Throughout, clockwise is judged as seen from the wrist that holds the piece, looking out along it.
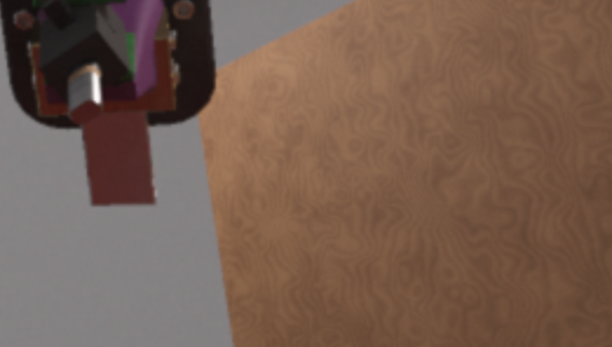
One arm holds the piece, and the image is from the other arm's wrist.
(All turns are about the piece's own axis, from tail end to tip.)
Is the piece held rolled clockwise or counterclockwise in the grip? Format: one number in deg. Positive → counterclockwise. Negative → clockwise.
-30
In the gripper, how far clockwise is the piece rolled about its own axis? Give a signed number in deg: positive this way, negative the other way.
+30
